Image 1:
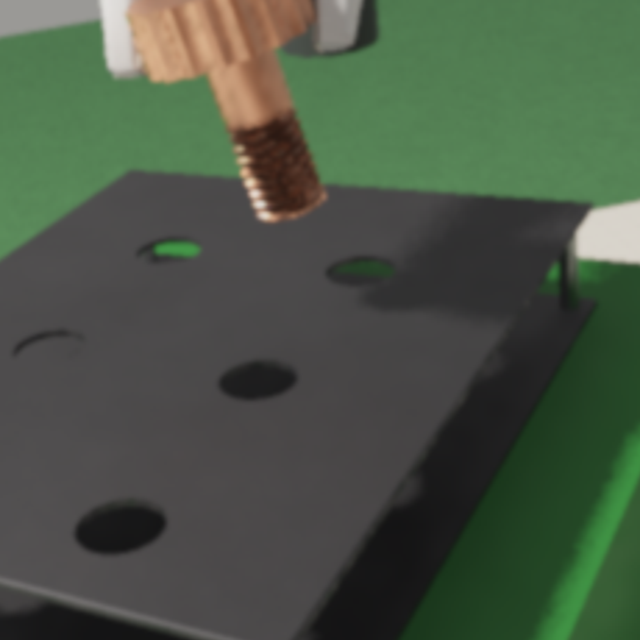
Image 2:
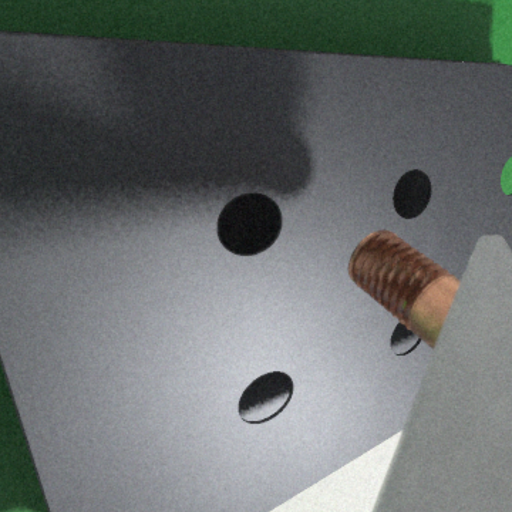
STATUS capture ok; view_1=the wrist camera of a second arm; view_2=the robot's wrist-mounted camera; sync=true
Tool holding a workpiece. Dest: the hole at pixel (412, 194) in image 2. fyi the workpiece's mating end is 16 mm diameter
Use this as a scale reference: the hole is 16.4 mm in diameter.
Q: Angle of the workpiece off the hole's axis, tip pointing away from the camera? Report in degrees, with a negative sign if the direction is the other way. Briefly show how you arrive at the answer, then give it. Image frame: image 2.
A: If it were straight, the workpiece would be seen about 42° from end-on
It's seen about 52° from end-on
Its rear end leans 52 - 42 = 10° away from the camera, so its tip points toward the camera
Answer: -10

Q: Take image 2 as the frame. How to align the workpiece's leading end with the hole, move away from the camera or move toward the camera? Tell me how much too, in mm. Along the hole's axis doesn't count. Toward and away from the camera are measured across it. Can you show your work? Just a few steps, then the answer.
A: Image 2: tip at (372, 256), hole at (412, 194)
Image 1: tip at (292, 206), hole at (258, 379)
Let g be the gap along the axis, d the offset away from image 2's camera, and s the offset downward in image 2
s ≈ 20.4 mm
In image 2 it looks -4.4 mm out along the axis: 0.69 g + 0.72 d - 0.07 s = -4.4
In image 1 it looks 36.0 mm out along the axis: 0.88 g - 0.25 d + 0.42 s = 36.0
Solving: g = 23.6 mm, d = -26.7 mm
Answer: away, 26.7 mm

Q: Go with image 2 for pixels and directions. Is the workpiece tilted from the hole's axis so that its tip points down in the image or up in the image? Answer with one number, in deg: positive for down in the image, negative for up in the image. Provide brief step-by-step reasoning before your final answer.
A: Tip at (372, 256)
20 mm back along its center line: (428, 299)
If it were straight, that would be at (426, 284)
The difference has a component of 14.4 px down in the image
At about 4.46 px/mm, that's 14.4 / 4.46 = 3.2 mm
Its rear end leans asin(3.2 / 20) = 9° that way, so its tip points up in the image
Answer: -9
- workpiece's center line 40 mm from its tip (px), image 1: (230, 36)
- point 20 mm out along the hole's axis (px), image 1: (246, 291)
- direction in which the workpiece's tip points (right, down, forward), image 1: [0.35, 0.89, 0.29]
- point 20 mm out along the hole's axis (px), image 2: (456, 210)
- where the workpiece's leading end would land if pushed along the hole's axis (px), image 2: (321, 229)
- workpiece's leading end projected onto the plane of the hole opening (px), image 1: (304, 304)
